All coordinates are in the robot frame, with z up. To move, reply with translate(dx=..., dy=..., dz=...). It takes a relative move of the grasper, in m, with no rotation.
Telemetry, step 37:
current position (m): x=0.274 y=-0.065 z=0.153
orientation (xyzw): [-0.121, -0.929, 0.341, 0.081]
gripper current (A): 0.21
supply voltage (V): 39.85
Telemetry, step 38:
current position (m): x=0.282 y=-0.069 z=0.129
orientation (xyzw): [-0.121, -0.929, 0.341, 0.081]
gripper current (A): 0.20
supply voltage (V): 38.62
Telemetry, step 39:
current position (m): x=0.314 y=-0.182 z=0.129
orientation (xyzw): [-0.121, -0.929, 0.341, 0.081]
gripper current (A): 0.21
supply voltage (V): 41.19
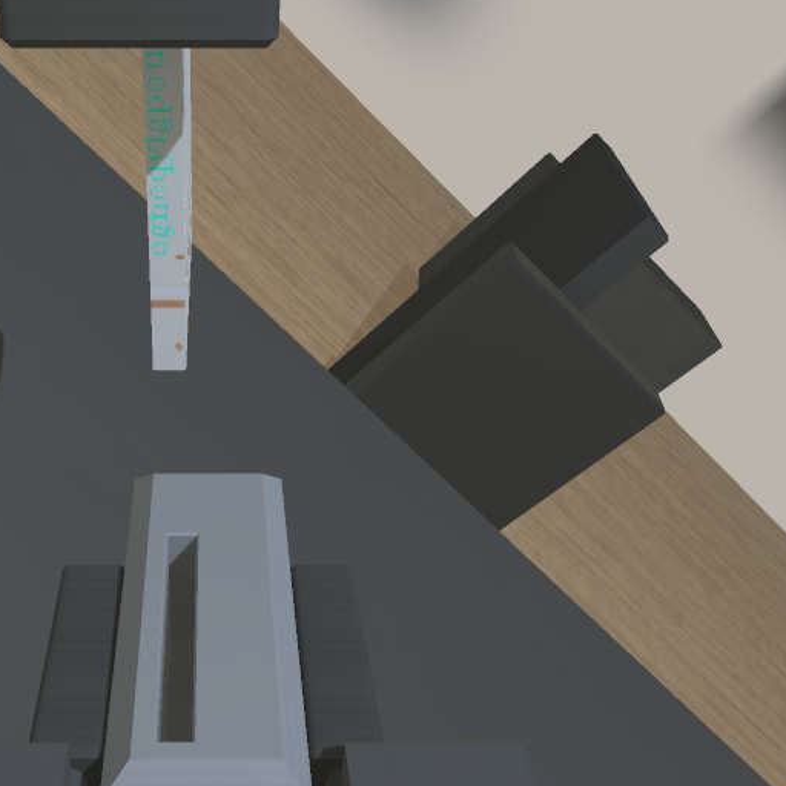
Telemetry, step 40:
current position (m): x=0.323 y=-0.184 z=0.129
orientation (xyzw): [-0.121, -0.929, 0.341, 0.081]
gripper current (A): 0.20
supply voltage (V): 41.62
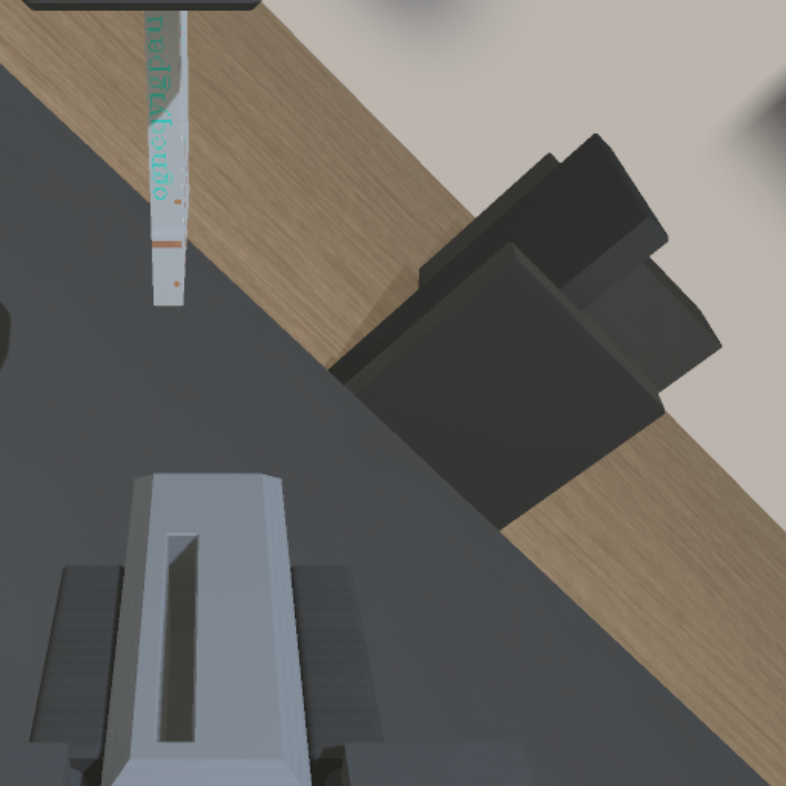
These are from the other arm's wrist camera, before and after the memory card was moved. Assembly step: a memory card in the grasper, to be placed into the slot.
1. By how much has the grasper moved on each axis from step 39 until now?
x=0.009 y=-0.002 z=0.000
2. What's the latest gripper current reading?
0.20 A
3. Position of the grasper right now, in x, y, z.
x=0.323 y=-0.184 z=0.129
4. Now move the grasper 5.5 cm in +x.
translate(dx=0.055, dy=0.000, dz=0.000)
